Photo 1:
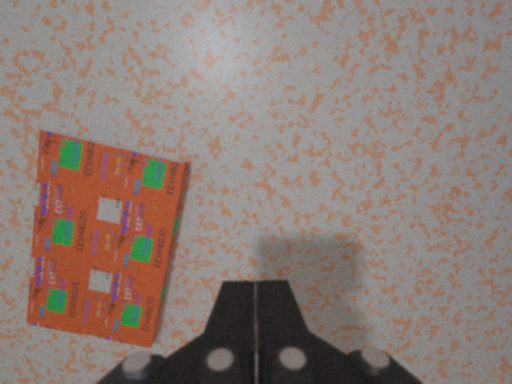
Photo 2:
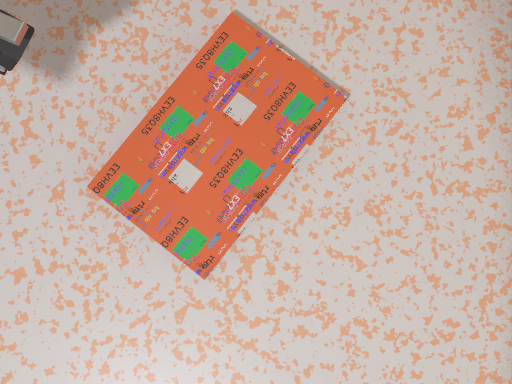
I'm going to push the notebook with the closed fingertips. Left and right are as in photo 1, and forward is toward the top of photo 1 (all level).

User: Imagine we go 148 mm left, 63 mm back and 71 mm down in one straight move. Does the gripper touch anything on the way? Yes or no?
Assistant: No
